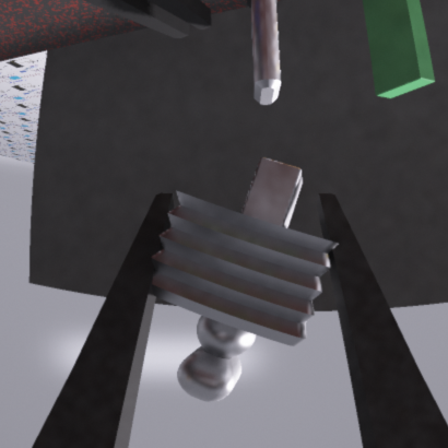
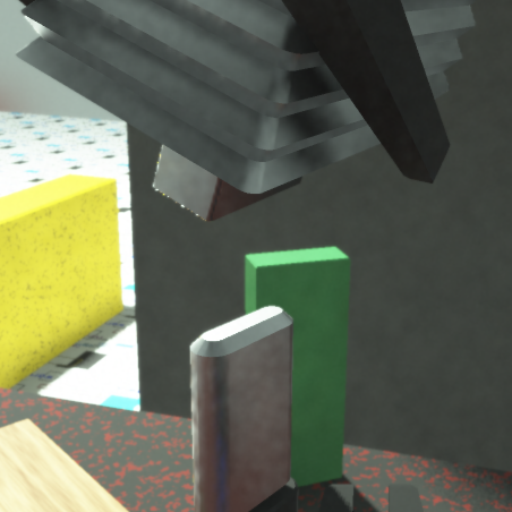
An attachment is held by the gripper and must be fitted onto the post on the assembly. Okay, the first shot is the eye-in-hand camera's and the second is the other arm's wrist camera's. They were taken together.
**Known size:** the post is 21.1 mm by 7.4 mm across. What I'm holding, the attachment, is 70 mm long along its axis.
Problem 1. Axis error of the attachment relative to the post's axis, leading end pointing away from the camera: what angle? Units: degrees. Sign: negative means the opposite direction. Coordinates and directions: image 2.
+15
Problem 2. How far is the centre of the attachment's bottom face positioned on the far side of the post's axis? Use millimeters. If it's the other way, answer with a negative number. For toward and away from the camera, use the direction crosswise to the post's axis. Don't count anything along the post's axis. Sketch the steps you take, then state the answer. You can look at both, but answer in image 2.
Image 2: leading end at (231, 185), post at (244, 322)
Image 1: leading end at (283, 170), post at (266, 96)
Let g be the gap along the axis, d the offset away from image 2's camera, and s the offset to the right in image 2
s ≈ -1.9 mm
In image 2 it looks 21.9 mm out along the axis: 0.92 g + 0.4 d = 21.9
In image 1 it looks 3.9 mm across the axis (right is positive): 0.65 d - 0.76 s = 3.9
Solving: g = 22.2 mm, d = 3.8 mm
Answer: +3.8
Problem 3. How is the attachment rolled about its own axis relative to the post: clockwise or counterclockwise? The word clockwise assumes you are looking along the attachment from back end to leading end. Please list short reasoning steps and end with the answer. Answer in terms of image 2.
Across its leading end, its midline runs from (204, 169) to (259, 202)
Matched to the post, that would run from (207, 168) to (256, 203)
So it's rolled about 8° counterclockwise
Answer: counterclockwise
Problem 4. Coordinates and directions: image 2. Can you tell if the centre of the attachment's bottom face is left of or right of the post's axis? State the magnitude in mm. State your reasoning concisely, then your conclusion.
Leading end at (231, 185), post at (244, 322)
Gap along the axis ≈ 22.3 mm
Pushed straight on, it lands at (232, 314)
Its miss has a component of 11.7 px left
Scale that way ≈ 6.09 px/mm
Offset = 11.7 / 6.09 = 1.9 mm
Answer: left, 1.9 mm
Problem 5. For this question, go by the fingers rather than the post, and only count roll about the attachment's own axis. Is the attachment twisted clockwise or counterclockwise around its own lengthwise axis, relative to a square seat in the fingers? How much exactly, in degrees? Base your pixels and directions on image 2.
counterclockwise, 7 degrees
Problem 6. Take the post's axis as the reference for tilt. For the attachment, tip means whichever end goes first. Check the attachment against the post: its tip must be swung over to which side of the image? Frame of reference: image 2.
Right
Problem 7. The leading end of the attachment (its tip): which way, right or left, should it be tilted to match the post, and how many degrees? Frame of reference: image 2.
Right, 14°
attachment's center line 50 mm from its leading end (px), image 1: (225, 333)
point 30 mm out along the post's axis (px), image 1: (270, 197)
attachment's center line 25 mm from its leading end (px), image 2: (273, 38)
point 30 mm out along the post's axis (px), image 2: (243, 142)
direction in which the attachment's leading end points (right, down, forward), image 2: [-0.33, 0.83, 0.45]
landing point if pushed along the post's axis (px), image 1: (279, 97)
